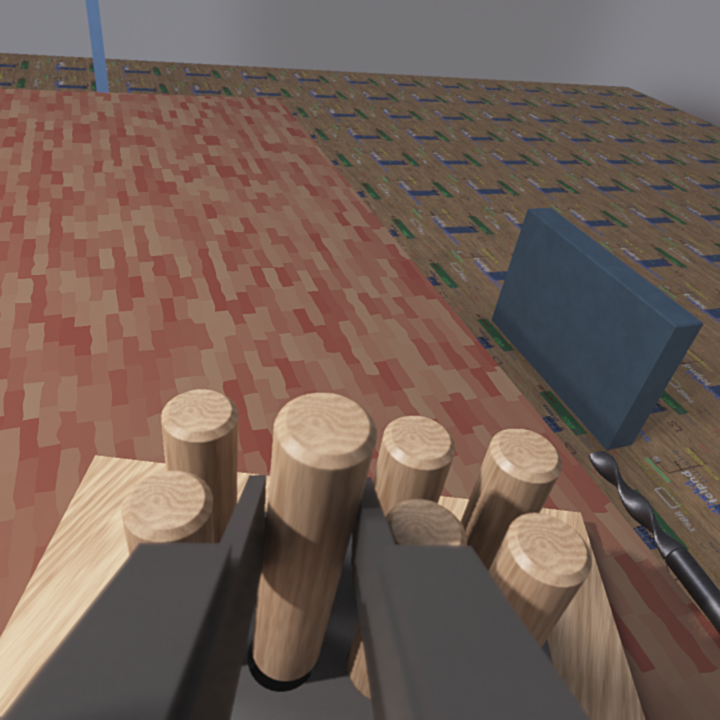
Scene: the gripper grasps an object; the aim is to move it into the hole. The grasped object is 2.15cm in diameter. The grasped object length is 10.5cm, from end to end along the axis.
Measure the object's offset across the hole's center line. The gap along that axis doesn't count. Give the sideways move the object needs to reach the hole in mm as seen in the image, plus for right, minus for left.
-0.9 mm
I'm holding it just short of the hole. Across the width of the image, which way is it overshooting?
To the right.
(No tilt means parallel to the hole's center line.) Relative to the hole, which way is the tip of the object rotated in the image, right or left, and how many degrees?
Left, 2 degrees
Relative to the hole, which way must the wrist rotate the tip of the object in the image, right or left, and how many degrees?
Right, 2 degrees
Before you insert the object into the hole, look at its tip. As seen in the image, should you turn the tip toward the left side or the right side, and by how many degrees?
The right side, 2 degrees
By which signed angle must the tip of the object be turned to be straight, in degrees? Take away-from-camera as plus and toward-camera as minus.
-2°
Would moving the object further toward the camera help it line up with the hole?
Yes
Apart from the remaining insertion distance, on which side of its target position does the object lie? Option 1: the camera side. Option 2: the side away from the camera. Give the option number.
2
